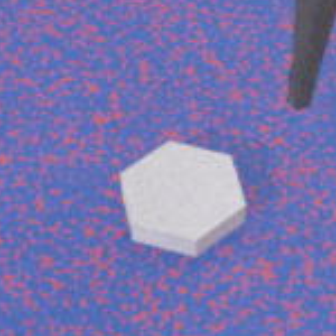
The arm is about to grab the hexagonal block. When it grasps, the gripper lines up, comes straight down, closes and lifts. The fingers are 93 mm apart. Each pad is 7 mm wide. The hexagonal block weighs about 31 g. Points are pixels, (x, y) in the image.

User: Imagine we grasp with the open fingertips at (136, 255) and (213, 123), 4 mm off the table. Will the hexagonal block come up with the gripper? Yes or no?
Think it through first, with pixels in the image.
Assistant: Way in: clear.
The fingers overlap it by 9 mm from their tips.
Width at the pads: 55 mm
Once gripped, the pads press on it head-on.
Weight: about 31 g
Center of mass: (182, 197), 6 mm horizontally from the middle of where it's gripped
The pads can hold that.
Answer: Yes
